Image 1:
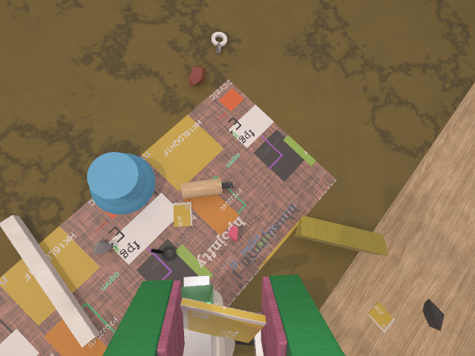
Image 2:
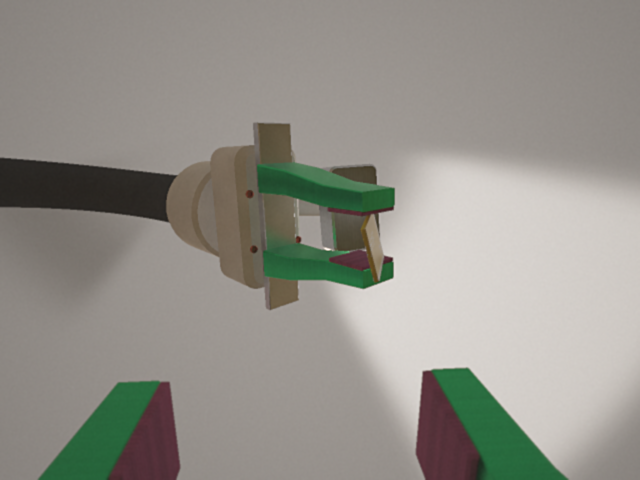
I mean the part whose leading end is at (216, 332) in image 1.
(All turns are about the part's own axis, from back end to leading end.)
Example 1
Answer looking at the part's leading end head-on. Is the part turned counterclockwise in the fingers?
yes
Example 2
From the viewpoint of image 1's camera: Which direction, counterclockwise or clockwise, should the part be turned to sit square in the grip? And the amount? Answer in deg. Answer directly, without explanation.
counterclockwise, 13°
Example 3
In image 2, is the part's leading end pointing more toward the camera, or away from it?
toward
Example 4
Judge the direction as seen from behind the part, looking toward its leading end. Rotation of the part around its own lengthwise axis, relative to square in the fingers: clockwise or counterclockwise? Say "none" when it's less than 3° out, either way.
clockwise
